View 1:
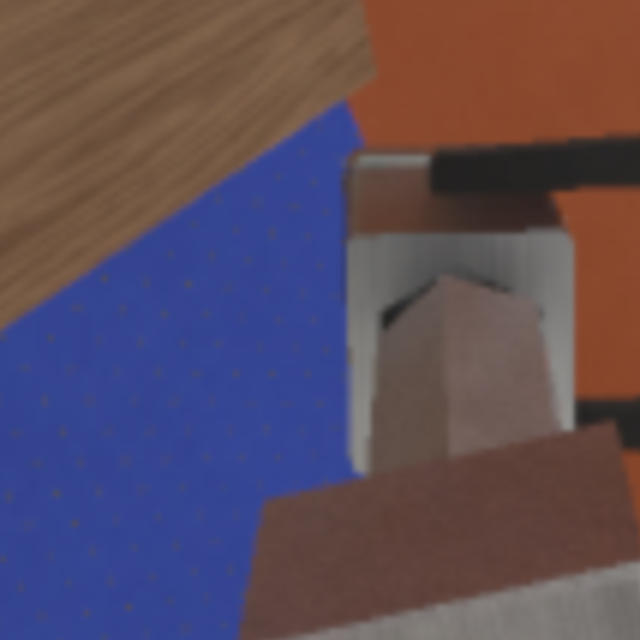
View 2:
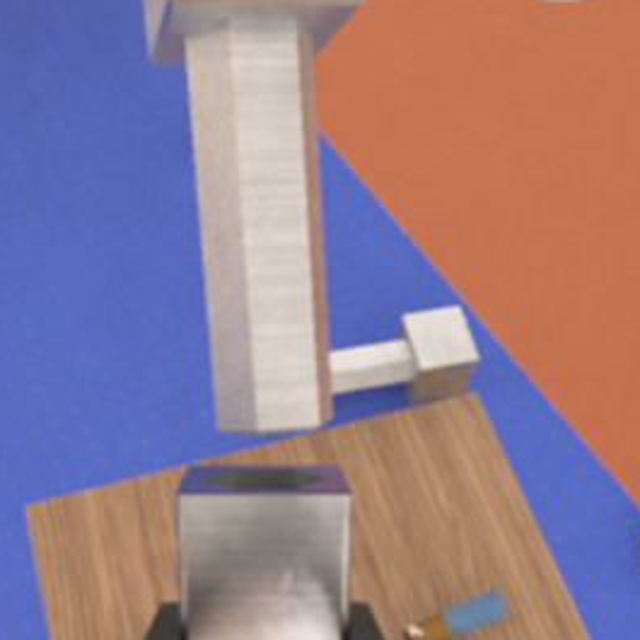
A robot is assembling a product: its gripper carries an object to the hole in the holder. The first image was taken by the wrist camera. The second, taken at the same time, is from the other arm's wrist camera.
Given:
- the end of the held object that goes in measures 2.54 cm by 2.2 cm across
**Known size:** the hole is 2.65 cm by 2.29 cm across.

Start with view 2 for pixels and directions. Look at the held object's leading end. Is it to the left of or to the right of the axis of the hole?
right
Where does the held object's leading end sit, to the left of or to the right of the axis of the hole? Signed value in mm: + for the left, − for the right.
-2.5
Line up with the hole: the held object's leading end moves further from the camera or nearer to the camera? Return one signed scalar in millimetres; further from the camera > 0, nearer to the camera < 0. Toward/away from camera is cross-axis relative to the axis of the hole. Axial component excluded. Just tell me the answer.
0.3
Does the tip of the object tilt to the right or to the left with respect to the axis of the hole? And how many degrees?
right, 4°
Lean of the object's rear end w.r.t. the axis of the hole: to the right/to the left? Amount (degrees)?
left, 4°
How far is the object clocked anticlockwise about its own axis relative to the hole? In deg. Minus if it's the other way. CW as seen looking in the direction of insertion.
13
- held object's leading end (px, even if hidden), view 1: (466, 359)
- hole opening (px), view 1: (461, 355)
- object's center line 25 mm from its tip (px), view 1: (469, 427)
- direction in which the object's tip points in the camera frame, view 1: [0.01, -0.34, 0.94]
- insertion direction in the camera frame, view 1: [-0.01, -0.28, 0.96]
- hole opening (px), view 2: (264, 478)
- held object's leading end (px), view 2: (276, 427)
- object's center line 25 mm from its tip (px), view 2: (268, 307)
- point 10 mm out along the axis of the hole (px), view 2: (264, 432)
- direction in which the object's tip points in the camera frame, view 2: [0.07, 0.98, 0.20]
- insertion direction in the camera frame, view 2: [0.00, 0.97, 0.23]
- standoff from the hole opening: 11.2 mm
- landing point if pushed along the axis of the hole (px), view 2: (276, 479)
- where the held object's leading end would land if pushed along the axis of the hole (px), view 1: (463, 338)
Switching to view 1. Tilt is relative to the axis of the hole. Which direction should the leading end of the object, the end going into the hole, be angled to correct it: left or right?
left
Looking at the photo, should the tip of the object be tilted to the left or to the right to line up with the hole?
To the left.
